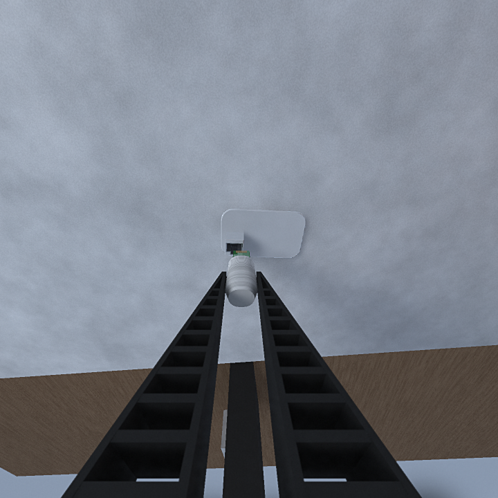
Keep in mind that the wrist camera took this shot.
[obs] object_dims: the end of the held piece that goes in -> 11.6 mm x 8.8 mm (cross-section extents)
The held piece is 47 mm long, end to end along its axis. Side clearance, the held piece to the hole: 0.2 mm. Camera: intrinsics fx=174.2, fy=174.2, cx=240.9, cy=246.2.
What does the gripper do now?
Roll the held piece 3° clockwise, as seen from its rear end. Shift the held piece 6 mm left. Then guide it straight in.
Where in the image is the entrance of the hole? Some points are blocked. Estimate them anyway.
(234, 247)
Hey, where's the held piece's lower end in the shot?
(241, 254)
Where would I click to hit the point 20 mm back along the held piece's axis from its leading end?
(241, 269)
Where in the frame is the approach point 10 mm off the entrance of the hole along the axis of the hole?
(233, 253)
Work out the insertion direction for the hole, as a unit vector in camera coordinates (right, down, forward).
[0.00, -0.42, 0.91]
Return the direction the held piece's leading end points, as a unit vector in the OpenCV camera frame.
[0.00, -0.42, 0.91]
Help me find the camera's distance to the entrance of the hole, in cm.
13.8 cm
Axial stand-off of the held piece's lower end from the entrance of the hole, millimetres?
11 mm
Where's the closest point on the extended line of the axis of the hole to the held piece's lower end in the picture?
(233, 253)
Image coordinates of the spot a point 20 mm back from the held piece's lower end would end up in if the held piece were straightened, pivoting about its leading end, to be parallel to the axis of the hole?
(241, 269)
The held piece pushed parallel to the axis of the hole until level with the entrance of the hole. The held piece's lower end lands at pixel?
(241, 248)
